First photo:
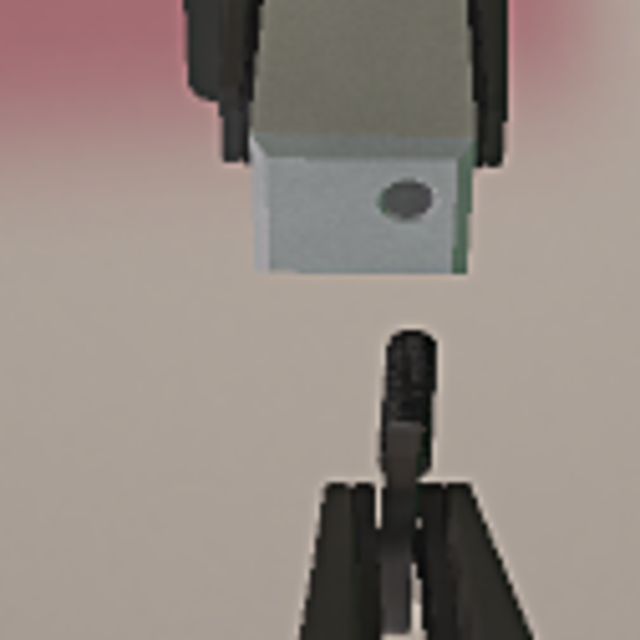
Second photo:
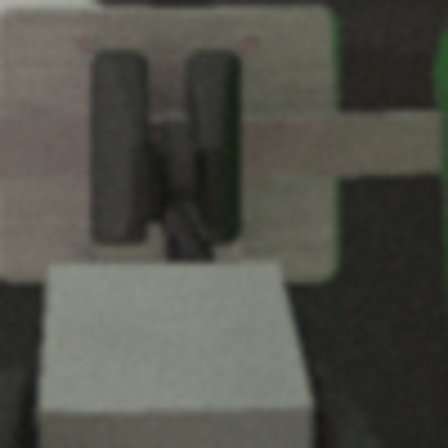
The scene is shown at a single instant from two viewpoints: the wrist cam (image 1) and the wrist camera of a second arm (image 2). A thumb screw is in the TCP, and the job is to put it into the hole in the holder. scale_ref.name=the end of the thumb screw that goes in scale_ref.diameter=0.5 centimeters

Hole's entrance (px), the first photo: (408, 201)
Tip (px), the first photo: (412, 344)
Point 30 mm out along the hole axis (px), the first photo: (412, 413)
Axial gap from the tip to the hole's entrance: 21 mm
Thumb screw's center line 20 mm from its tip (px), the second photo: (180, 201)
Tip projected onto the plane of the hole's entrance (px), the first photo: (410, 201)
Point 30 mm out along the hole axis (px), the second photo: (192, 239)
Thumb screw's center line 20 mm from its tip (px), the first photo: (401, 506)
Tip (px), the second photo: (197, 271)
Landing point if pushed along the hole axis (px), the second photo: (209, 358)
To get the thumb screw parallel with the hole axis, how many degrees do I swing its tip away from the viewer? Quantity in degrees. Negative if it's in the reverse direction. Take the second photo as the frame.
-1.5
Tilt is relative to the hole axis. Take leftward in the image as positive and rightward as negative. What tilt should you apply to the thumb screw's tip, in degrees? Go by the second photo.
3.3°
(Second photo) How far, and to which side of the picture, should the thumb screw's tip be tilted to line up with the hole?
3.3° to the left
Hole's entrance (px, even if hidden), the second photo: (207, 358)
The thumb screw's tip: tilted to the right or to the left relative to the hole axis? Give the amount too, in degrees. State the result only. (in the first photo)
3.5° right
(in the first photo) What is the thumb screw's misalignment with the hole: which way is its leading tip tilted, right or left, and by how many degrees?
Right, 3.5 degrees
